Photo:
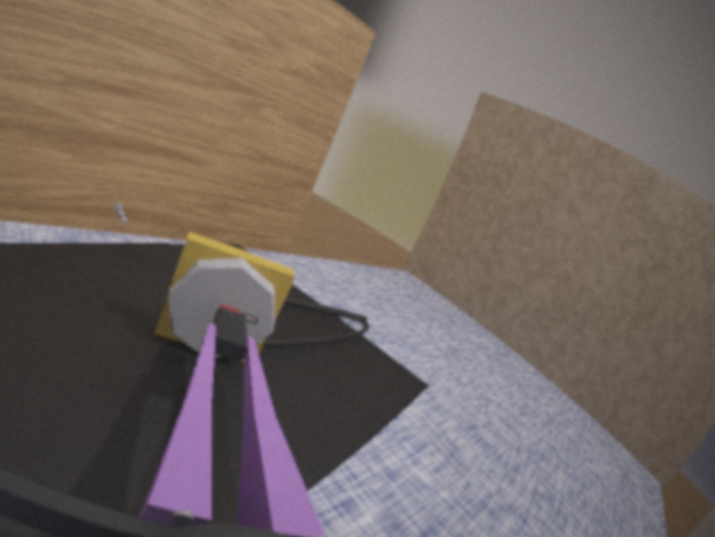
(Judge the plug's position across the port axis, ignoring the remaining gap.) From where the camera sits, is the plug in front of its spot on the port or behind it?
in front
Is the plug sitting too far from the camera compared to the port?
No
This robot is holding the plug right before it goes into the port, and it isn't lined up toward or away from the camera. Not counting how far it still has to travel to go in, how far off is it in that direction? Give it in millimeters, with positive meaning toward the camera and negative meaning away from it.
+9.7 mm
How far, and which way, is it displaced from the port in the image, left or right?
9.6 mm left
